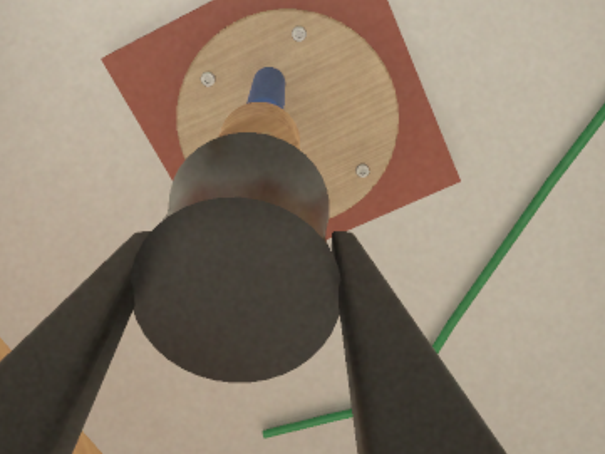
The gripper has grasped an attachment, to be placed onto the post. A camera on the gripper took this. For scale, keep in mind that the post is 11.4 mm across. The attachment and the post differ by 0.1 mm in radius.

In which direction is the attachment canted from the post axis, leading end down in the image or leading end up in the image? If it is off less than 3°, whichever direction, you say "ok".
ok
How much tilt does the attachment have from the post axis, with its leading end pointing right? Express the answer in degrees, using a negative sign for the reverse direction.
0
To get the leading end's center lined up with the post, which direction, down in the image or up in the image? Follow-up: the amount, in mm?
0 mm
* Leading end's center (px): (259, 141)
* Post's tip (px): (263, 117)
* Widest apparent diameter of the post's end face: 41 px
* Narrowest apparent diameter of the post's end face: 39 px
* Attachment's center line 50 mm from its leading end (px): (247, 221)
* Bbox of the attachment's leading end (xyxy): [220, 101, 299, 178]
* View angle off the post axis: 14°
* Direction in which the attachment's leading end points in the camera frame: [0.00, -0.39, 0.92]
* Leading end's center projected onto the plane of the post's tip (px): (263, 117)
